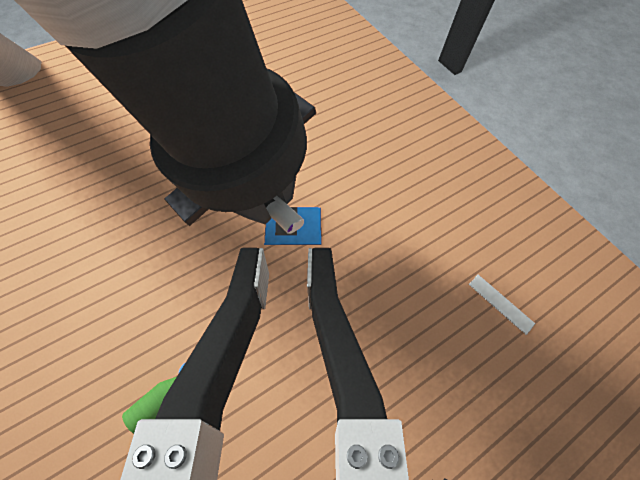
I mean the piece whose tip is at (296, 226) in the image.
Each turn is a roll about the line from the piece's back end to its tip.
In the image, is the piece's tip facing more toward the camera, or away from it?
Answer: toward
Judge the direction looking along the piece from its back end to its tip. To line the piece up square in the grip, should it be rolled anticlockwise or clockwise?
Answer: clockwise
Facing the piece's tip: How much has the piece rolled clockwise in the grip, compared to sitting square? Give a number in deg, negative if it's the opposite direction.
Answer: 27.2
